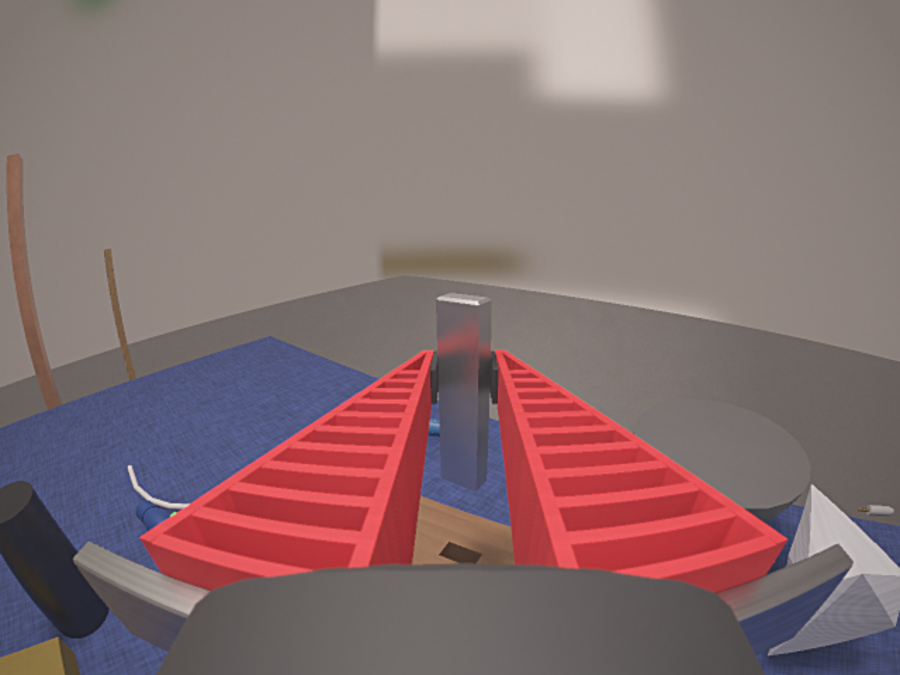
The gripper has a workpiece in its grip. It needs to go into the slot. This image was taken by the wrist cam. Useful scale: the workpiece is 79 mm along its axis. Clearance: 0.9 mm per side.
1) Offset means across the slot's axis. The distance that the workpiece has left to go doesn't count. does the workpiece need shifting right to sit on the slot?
no

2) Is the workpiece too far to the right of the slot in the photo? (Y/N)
Y

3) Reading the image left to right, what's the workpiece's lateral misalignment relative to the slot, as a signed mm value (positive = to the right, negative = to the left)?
+1.4 mm

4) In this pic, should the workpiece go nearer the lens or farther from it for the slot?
Nearer

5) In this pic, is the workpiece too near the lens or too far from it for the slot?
Too far

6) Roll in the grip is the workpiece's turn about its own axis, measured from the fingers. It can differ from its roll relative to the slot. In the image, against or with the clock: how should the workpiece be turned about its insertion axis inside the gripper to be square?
against the clock

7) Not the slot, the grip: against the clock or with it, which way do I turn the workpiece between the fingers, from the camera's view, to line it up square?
against
